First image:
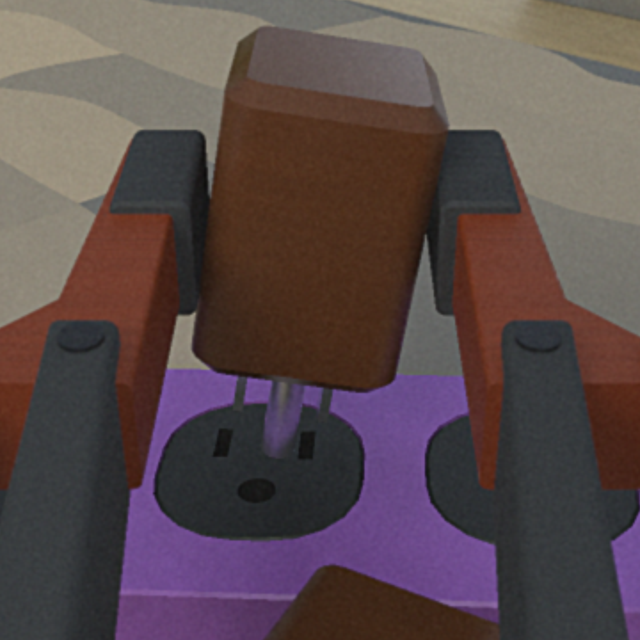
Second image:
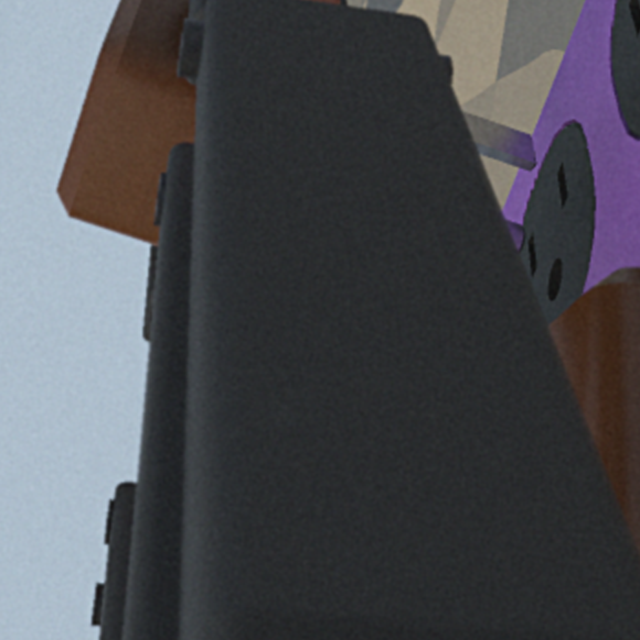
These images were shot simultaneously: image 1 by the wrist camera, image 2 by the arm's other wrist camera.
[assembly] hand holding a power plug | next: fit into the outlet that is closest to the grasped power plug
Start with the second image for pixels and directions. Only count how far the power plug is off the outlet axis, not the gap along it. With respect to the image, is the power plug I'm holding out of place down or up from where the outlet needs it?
up
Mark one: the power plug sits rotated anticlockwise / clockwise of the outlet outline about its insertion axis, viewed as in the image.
anticlockwise
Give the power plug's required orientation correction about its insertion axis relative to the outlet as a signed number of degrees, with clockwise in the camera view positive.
2.8°
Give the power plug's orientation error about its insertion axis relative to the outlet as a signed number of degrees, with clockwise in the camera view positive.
-2.8°
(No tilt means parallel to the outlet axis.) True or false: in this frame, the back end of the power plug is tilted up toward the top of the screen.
True
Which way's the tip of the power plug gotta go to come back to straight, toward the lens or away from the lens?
Toward
